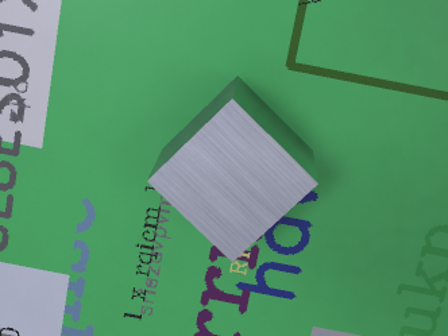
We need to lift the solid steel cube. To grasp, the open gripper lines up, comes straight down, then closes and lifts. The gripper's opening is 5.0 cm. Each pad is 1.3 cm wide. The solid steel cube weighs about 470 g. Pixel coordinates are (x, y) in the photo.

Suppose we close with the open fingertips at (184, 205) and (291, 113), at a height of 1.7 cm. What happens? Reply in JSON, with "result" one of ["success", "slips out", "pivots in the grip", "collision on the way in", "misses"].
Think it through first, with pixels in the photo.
Way in: clear.
The fingers overlap it by 2.2 cm from their tips.
Width at the pads: 3.9 cm
Once gripped, the pads press on it head-on.
Weight: about 470 g
Center of mass: (235, 165), 0.0 cm horizontally from the middle of where it's gripped
The pads can hold that.
Answer: {"result": "success"}
